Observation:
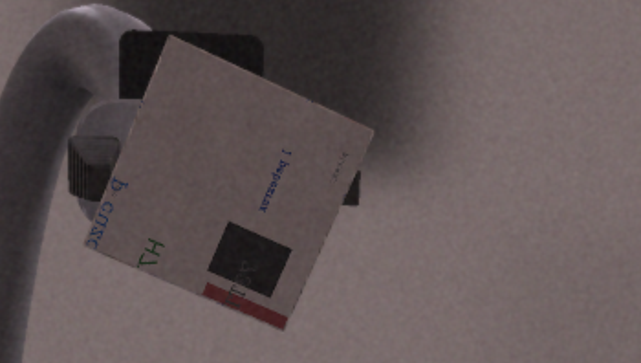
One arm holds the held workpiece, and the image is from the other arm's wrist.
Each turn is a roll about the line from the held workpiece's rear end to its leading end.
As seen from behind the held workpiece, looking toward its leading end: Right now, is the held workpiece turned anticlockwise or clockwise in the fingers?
anticlockwise
